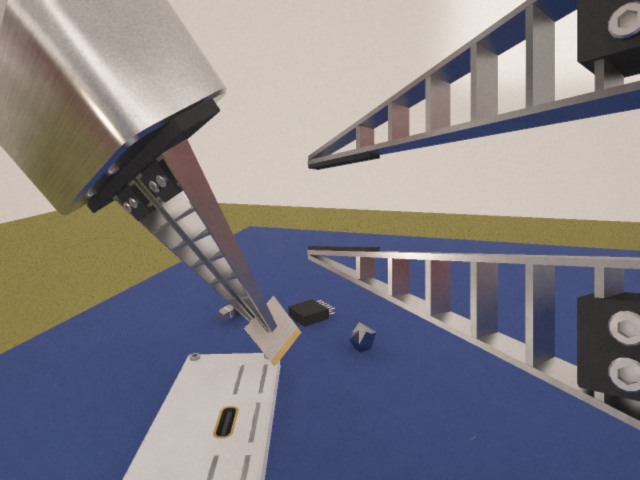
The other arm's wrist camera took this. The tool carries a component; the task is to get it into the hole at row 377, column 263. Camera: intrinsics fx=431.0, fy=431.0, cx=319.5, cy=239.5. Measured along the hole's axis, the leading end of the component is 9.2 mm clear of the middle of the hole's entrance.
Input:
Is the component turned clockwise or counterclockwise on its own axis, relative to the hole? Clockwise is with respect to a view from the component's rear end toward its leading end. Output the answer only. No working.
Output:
Clockwise
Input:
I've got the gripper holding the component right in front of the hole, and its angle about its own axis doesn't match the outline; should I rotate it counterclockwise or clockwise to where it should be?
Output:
Rotate it 40° counterclockwise.
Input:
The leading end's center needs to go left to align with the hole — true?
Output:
Yes
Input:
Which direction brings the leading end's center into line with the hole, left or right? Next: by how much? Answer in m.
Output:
Left, 0.014 m
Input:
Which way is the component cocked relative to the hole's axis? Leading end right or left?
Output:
Right
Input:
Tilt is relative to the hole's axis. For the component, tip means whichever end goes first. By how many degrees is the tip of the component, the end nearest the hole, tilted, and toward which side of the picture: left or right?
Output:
32° to the right
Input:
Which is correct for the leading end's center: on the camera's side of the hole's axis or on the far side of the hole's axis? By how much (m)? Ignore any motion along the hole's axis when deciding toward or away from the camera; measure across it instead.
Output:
Far side, 0.012 m
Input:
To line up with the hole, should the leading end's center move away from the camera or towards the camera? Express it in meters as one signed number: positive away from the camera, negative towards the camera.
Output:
-0.012
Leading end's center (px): (288, 348)
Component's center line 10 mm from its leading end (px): (277, 335)
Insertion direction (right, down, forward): [0.02, 0.96, 0.27]
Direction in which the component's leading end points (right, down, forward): [0.54, 0.79, 0.27]
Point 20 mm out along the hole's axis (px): (261, 344)
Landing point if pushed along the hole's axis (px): (288, 363)
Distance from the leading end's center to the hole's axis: 0.019 m
